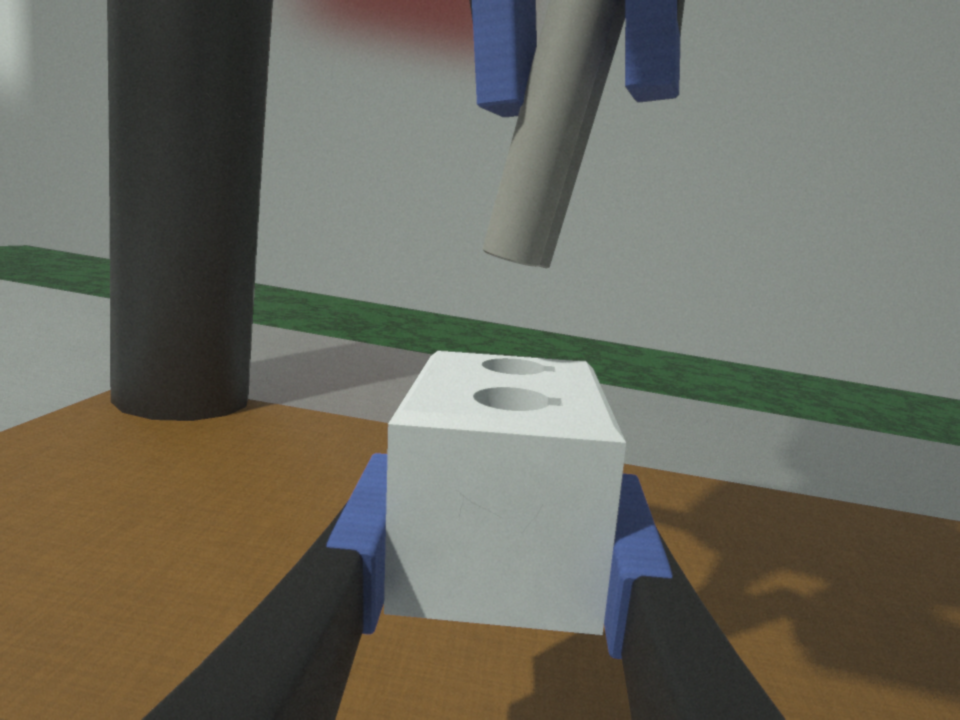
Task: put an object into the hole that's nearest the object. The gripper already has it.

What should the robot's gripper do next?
Tilt the object's tail end 12.0° to the left, pivoting on its tip. Twist it 11.8° clockwise, as seen from its tail end. Move the object 0.22 cm to the right and 0.11 cm nearer to the camera. Then guide it straight in.
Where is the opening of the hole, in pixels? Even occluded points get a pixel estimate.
(513, 366)
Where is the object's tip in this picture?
(510, 258)
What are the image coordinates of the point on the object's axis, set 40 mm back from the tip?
(570, 46)
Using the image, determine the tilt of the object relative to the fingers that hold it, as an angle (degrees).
18.3°
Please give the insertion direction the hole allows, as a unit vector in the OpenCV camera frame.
[-0.06, 0.97, 0.24]
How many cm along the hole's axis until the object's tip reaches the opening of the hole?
2.19 cm
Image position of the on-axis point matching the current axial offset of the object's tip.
(521, 259)
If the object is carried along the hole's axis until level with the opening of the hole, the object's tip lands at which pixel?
(503, 364)
